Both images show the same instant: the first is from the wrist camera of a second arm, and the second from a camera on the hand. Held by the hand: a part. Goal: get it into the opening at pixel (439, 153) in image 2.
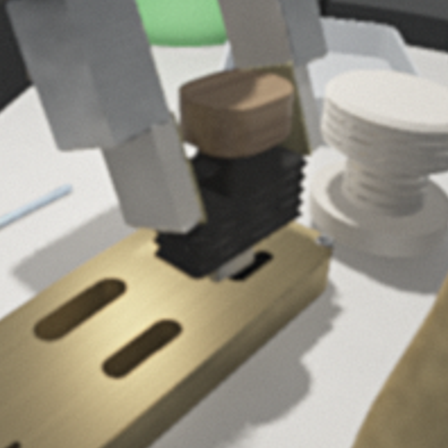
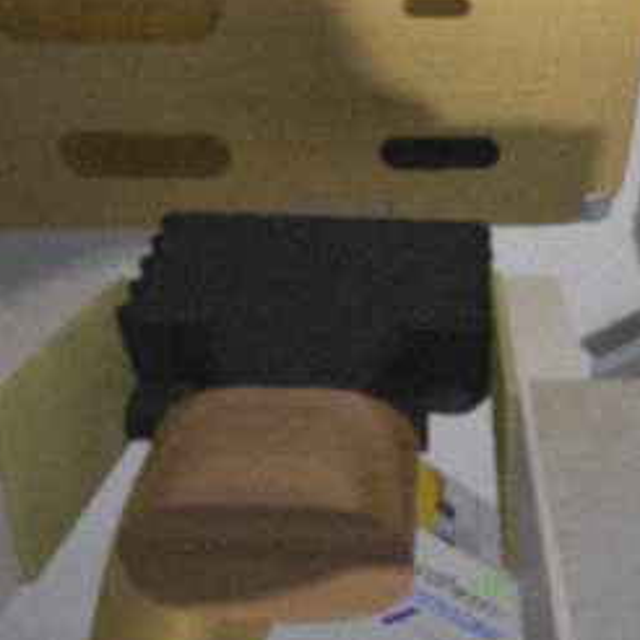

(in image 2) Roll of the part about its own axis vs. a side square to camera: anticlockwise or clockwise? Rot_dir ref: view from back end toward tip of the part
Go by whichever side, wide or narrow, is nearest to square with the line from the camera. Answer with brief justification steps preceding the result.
Across its tip, its midline runs from (288, 206) to (394, 210)
Square to the camera, that would run from (289, 198) to (393, 218)
So it's rolled about 11° anticlockwise
Final answer: Anticlockwise

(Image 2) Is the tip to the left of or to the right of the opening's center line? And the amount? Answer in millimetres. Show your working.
Tip at (342, 208), opening at (439, 153)
Gap along the axis ≈ 10.0 mm
Pushed straight in, it lands at (349, 173)
Its miss has a component of 87.8 px to the left
Scale that way ≈ 5.82 px/mm
Offset = 87.8 / 5.82 = 15.1 mm
Final answer: 15.1 mm left

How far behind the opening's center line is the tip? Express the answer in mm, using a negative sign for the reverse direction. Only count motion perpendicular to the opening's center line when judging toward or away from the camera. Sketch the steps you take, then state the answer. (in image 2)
Image 2: tip at (342, 208), opening at (439, 153)
Image 1: tip at (230, 268), opening at (250, 265)
Let g be the gap along the axis, d the offset away from image 2's camera, and s the offset to the right in image 2
s ≈ -15.1 mm
In image 2 it looks 9.4 mm out along the axis: 0.56 g + 0.82 d + 0.09 s = 9.4
In image 1 it looks -1.2 mm out along the axis: 0.8 g - 0.42 d + 0.43 s = -1.2
Solving: g = 9.9 mm, d = 6.3 mm
Final answer: 6.3

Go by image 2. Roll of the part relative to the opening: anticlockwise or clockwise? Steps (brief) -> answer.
Across its tip, its midline runs from (288, 206) to (394, 210)
Matched to the opening, that would run from (289, 208) to (394, 208)
So it's rolled about 3° clockwise
Final answer: Clockwise

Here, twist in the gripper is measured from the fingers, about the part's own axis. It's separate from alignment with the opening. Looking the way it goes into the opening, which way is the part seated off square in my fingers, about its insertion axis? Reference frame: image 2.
Clockwise

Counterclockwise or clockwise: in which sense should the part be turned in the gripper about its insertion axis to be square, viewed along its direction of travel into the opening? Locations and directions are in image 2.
Counterclockwise
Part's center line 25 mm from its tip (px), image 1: (233, 196)
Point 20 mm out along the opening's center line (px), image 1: (253, 214)
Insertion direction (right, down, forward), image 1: [0.01, 0.67, 0.74]
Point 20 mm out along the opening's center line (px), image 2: (437, 228)
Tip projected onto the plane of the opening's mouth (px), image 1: (229, 294)

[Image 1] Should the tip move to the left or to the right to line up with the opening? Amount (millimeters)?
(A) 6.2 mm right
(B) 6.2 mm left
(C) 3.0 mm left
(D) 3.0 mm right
A

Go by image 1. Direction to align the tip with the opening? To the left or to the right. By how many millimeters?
6.2 mm right
